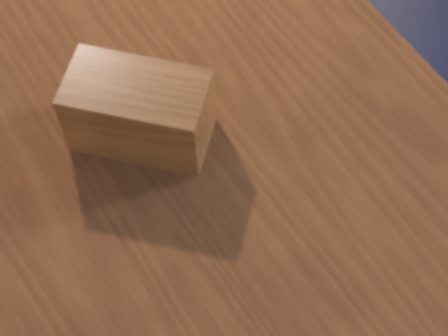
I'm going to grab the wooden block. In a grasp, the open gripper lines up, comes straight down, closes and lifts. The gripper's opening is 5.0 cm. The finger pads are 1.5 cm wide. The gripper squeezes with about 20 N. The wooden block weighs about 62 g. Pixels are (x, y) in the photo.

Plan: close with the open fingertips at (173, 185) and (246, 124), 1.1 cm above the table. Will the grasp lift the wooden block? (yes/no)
no
